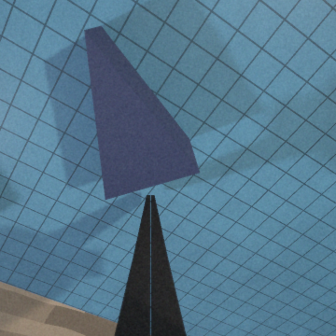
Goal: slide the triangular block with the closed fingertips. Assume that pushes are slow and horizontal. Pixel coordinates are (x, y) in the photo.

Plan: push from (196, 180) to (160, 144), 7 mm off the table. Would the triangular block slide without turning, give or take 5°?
Yes
